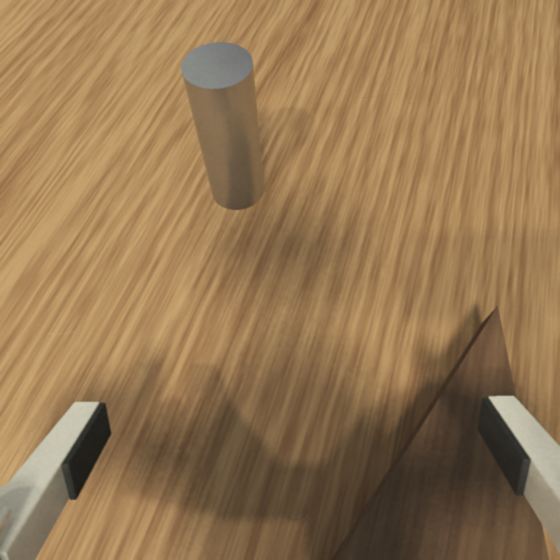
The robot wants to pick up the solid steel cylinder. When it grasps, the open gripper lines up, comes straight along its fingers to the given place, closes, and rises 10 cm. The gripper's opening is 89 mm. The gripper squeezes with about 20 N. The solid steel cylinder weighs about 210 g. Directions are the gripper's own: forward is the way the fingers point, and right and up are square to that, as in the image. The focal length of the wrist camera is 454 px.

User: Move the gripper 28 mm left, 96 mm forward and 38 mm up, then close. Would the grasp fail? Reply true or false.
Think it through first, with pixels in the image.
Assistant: Open fingertips: (112, 191) and (329, 186)
Their height above the table: 13 mm
Way in: clear.
The fingers overlap it by 5 mm from their tips.
They meet a corner or a slope.
That's too steep for friction to hold.
Answer: true
